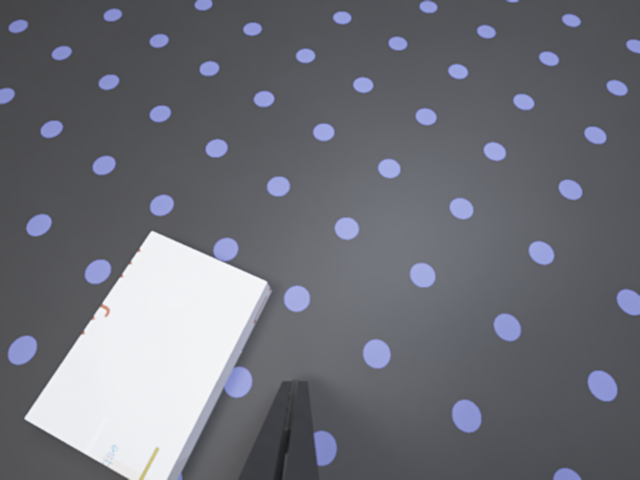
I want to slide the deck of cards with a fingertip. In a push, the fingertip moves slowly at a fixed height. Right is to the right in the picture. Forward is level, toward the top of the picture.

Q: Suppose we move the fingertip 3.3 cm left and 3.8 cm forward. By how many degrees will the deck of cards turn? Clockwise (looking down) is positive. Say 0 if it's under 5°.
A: -20

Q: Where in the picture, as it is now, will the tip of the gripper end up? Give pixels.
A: [228, 302]

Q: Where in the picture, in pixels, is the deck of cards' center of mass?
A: [163, 346]

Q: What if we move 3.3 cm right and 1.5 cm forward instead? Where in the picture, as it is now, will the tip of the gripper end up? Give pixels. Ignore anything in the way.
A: [368, 351]

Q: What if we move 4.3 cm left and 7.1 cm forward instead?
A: [215, 237]

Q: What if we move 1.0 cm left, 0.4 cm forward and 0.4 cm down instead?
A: [273, 378]
